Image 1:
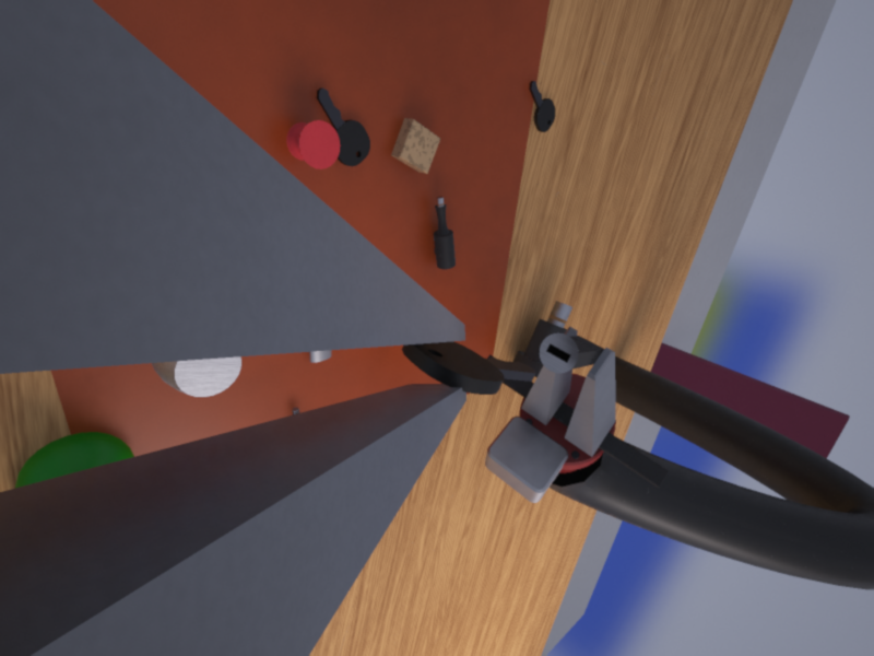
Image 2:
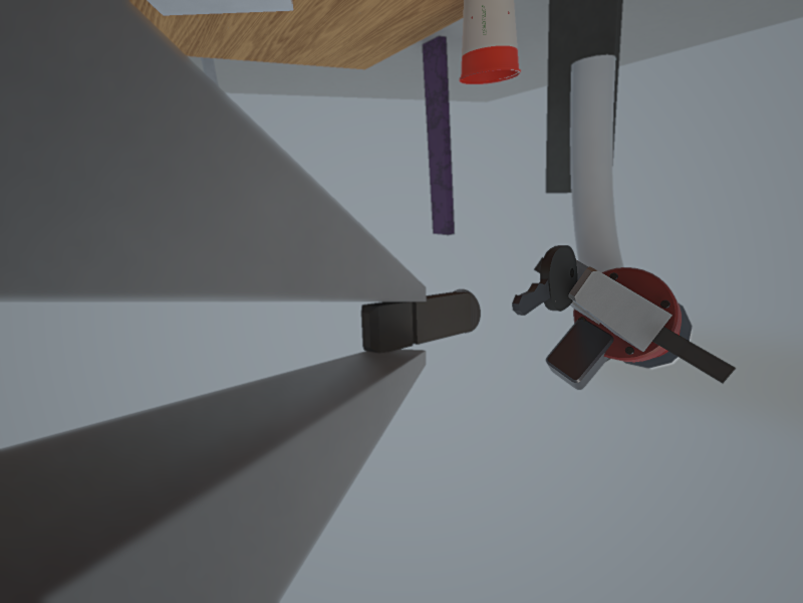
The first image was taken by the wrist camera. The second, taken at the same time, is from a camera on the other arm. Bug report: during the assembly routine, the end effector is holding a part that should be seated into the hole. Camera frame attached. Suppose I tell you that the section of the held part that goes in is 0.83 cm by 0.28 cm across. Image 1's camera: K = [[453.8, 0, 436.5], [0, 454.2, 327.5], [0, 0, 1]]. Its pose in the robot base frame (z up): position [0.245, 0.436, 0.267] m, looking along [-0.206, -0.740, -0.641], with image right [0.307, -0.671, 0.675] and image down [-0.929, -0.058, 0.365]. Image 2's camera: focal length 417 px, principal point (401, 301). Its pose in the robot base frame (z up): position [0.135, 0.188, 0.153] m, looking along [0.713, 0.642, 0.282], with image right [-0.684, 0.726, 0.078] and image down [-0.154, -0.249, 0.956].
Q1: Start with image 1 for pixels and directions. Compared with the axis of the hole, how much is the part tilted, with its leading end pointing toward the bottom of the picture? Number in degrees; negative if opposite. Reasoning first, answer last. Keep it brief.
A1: Leading end at (529, 371)
30 mm back along its center line: (467, 363)
If it were straight, that would be at (483, 379)
The difference has a component of 18.2 px toward the top of the picture
At about 3.79 px/mm, that's 18.2 / 3.79 = 4.8 mm
Its rear end leans asin(4.8 / 30) = 9° that way, so its leading end points toward the bottom of the picture
=> +9
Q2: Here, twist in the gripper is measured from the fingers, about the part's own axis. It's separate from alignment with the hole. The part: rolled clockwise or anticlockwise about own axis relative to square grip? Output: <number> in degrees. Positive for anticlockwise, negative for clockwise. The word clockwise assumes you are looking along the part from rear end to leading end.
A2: -27
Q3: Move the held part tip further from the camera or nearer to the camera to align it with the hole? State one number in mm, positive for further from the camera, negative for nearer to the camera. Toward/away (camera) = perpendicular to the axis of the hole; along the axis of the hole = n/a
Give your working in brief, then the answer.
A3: Image 1: leading end at (529, 371), hole at (558, 353)
Image 2: leading end at (515, 307), hole at (462, 311)
Let g be the gap along the axis, d the offset away from image 1's camera, and s the offset downward in image 1
s ≈ 4.5 mm
In image 1 it looks 9.7 mm out along the axis: 0.34 g + 0.94 d - 0.04 s = 9.7
In image 2 it looks 18.3 mm out along the axis: 0.64 g + 0.6 d + 0.49 s = 18.3
Solving: g = 23.1 mm, d = 2.1 mm
=> -2.1
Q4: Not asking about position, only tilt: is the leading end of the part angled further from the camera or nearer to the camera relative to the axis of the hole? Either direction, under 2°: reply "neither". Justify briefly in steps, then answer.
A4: Leading end at (529, 371)
30 mm back along its center line: (467, 363)
If it were straight, that would be at (483, 379)
The difference has a component of 14.5 px further from the camera
At about 3.27 px/mm, that's 14.5 / 3.27 = 4.4 mm
Its rear end leans asin(4.4 / 30) = 8° that way, so its leading end points nearer to the camera
=> nearer
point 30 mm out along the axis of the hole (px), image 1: (524, 357)
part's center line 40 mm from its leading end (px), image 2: (564, 275)
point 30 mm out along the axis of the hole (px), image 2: (513, 301)
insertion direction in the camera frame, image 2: [-0.73, 0.11, -0.68]
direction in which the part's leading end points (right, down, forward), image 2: [-0.68, 0.32, -0.66]
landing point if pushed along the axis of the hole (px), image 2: (474, 315)
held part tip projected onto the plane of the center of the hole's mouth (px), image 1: (555, 366)
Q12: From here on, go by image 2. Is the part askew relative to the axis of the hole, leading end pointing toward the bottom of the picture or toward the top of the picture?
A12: down
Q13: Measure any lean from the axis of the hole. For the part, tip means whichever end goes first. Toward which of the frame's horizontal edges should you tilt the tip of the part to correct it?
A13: Toward the top edge
